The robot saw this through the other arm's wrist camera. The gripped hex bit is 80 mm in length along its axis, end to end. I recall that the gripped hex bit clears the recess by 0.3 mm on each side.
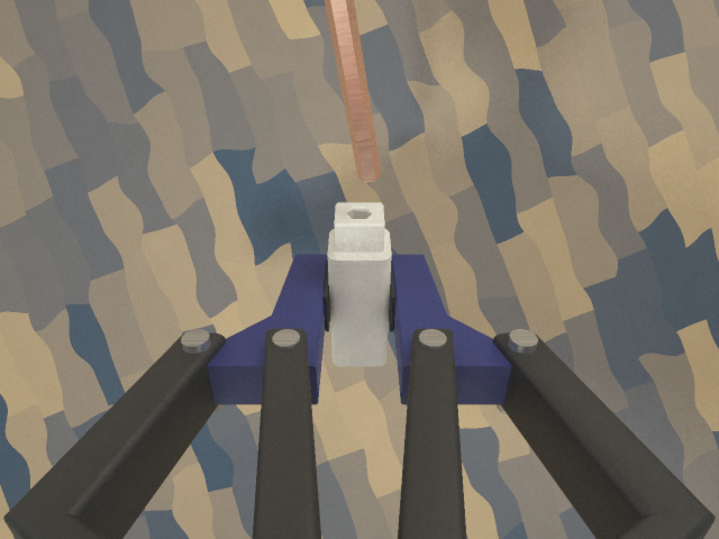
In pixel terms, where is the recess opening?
(359, 212)
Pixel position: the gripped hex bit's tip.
(370, 177)
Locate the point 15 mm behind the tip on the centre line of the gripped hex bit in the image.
(355, 96)
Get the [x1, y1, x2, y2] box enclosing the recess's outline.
[347, 207, 371, 218]
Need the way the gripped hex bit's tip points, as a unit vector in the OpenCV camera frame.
[0.17, 0.79, 0.59]
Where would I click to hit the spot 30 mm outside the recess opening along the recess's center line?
(359, 47)
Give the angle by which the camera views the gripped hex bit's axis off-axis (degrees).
64
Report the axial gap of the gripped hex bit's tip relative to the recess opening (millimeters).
8
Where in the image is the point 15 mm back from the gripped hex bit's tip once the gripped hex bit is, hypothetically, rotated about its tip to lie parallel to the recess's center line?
(371, 94)
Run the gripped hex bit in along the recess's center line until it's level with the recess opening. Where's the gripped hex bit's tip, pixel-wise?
(369, 214)
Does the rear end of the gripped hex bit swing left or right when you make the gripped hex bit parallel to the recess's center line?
right
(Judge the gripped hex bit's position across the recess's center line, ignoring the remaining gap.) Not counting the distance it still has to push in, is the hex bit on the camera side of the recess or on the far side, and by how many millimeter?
On the camera side, 1 mm.
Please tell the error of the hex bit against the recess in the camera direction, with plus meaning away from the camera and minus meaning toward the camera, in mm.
-1 mm
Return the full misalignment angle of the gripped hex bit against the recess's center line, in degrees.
10
